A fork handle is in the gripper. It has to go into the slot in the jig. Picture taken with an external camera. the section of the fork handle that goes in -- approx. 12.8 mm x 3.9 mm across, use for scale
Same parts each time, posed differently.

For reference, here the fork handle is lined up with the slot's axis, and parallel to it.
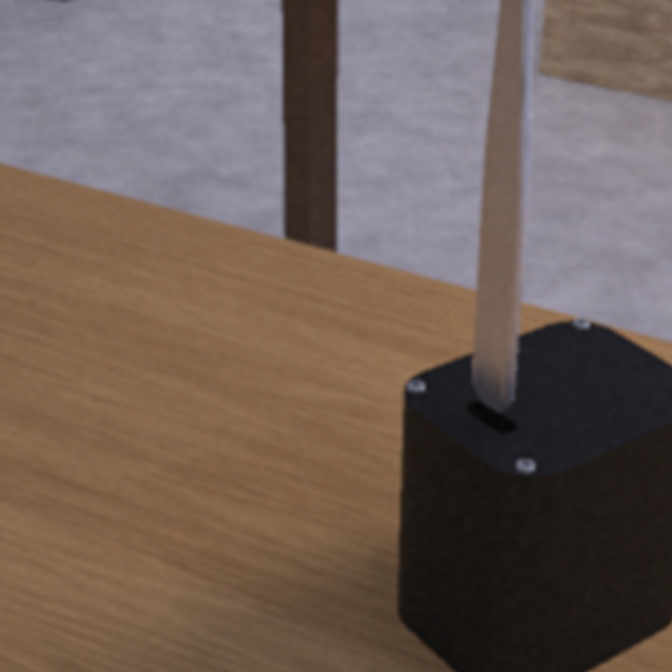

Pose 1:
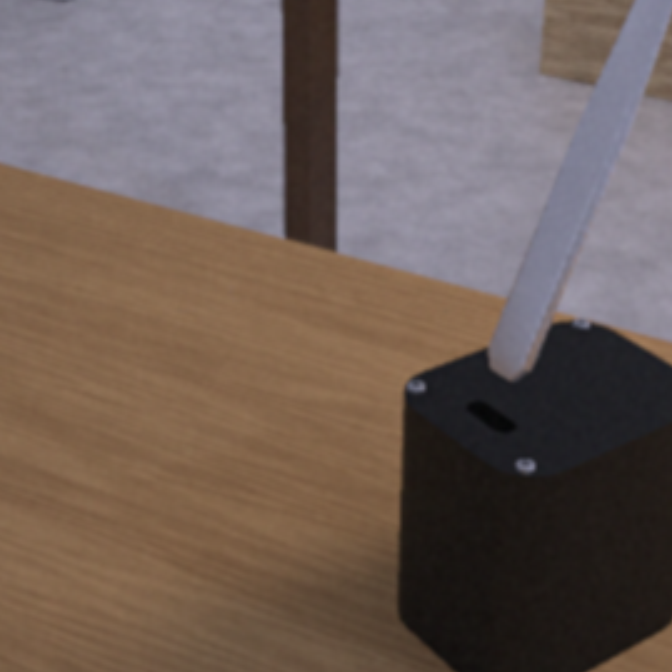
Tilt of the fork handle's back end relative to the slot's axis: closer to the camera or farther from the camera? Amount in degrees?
17 degrees farther

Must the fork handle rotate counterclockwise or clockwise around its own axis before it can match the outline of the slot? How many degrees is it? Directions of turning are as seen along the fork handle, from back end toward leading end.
3 degrees clockwise

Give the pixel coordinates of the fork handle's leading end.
(502, 374)

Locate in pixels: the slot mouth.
(491, 417)

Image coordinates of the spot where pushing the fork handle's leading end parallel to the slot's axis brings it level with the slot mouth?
(500, 419)

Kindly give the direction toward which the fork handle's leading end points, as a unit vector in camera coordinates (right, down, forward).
[-0.36, 0.91, 0.19]

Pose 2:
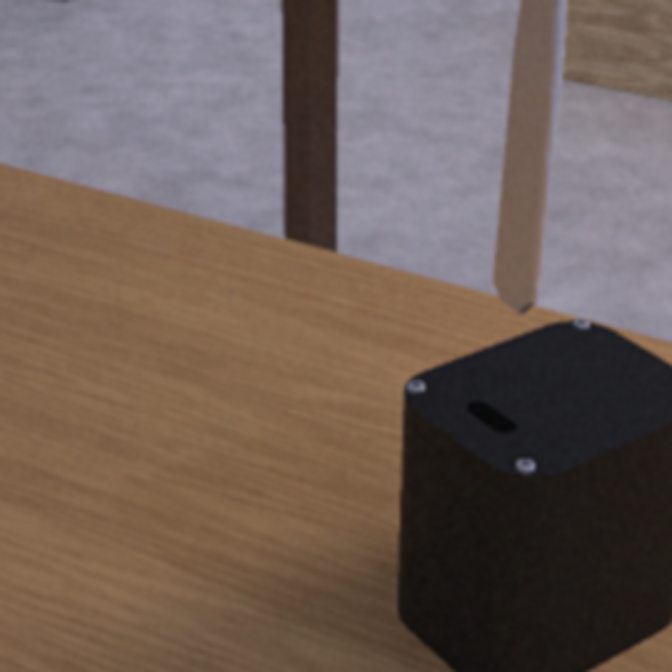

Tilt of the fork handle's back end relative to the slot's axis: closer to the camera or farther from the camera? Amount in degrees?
4 degrees closer

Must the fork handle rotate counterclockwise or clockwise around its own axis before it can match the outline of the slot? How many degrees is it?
2 degrees clockwise

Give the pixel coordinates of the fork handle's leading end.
(513, 305)

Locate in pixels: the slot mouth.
(491, 417)

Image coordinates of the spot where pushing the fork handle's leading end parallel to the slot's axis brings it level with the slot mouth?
(506, 410)

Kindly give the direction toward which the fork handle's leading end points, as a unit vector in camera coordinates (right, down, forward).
[-0.05, 0.86, 0.52]

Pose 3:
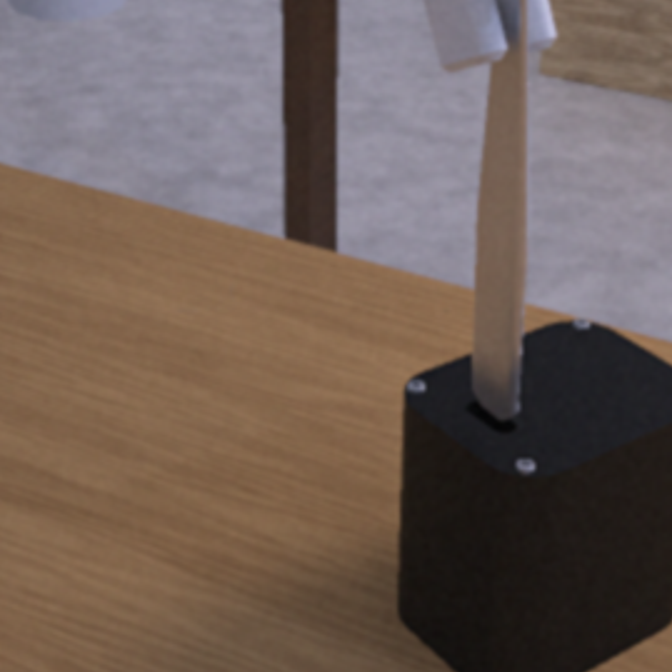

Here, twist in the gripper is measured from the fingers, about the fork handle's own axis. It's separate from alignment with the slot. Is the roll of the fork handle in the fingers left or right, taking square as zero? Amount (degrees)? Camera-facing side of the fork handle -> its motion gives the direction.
7 degrees right

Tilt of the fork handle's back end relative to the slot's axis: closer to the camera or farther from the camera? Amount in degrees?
19 degrees closer

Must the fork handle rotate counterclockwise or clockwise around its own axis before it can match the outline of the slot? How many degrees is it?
5 degrees clockwise

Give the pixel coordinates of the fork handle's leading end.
(494, 409)

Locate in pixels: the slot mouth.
(491, 417)

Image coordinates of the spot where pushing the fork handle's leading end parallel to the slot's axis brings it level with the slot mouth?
(492, 430)

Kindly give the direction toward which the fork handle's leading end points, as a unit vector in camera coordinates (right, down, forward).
[0.01, 0.69, 0.72]

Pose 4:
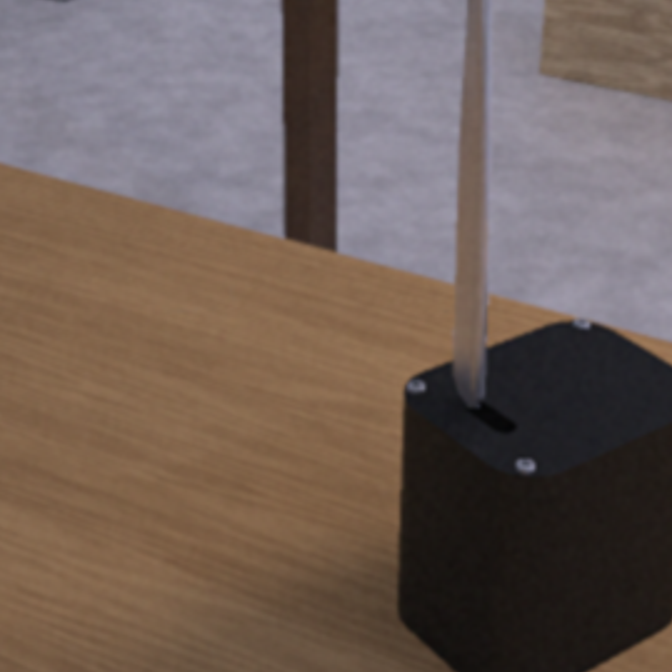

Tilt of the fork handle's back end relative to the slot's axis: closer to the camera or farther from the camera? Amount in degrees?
1 degree closer

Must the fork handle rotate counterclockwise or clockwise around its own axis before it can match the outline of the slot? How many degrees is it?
17 degrees counterclockwise

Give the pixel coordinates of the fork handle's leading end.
(468, 398)

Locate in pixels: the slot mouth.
(491, 417)

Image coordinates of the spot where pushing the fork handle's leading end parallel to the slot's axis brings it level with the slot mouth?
(467, 403)

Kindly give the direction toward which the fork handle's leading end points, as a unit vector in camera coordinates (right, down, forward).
[-0.01, 0.88, 0.47]

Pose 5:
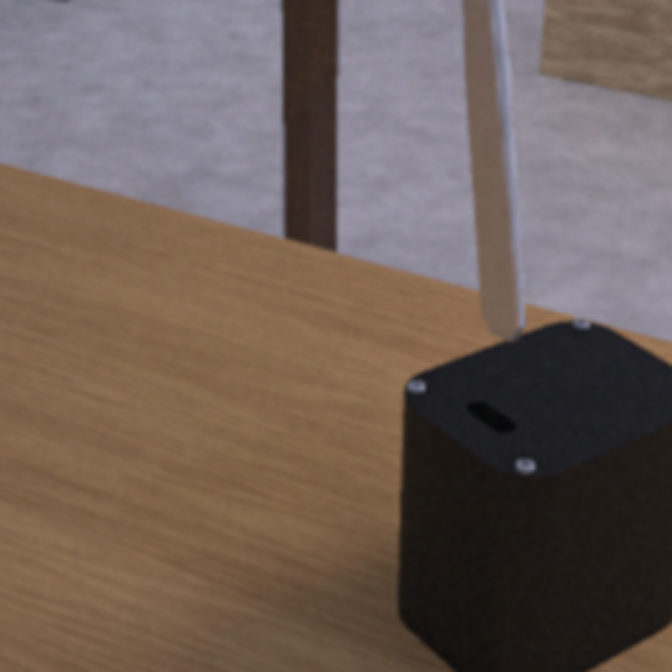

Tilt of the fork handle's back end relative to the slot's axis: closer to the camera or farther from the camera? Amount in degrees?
8 degrees farther

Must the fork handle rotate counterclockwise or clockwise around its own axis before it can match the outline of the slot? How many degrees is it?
0 degrees

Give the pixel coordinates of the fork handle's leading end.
(504, 336)

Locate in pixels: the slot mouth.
(491, 417)

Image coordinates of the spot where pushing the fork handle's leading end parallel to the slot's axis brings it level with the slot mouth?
(498, 420)

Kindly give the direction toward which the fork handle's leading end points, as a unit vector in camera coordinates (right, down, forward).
[0.08, 0.94, 0.33]
